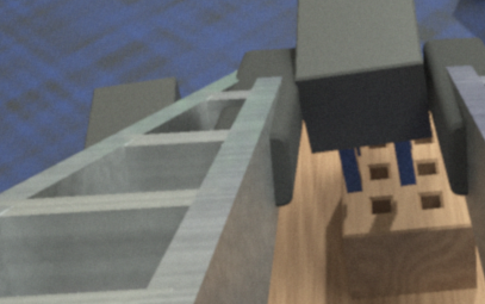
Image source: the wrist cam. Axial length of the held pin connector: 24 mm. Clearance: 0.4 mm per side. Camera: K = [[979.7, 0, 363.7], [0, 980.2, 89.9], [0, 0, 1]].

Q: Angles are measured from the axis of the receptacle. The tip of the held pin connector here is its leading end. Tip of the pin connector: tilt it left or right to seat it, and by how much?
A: Left by 3.0°
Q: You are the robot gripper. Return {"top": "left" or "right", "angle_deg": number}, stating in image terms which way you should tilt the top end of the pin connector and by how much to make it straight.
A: {"top": "right", "angle_deg": 3.0}
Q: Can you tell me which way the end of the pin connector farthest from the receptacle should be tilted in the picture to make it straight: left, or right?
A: Right
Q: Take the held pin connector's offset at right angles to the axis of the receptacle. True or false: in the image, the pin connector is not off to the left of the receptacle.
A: False
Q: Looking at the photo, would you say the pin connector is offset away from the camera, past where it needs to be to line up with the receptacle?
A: No
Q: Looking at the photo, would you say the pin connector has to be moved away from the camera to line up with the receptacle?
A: Yes
